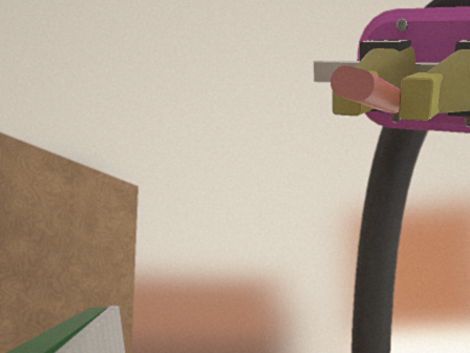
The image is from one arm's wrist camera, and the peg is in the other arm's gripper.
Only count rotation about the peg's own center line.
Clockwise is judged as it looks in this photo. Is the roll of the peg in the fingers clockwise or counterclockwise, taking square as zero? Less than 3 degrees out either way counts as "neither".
Clockwise
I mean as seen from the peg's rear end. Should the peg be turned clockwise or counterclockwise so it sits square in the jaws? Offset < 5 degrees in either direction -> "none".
Clockwise
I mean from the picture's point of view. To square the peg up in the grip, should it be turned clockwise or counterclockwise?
Counterclockwise
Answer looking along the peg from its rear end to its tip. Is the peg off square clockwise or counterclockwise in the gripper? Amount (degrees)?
Counterclockwise, 10 degrees
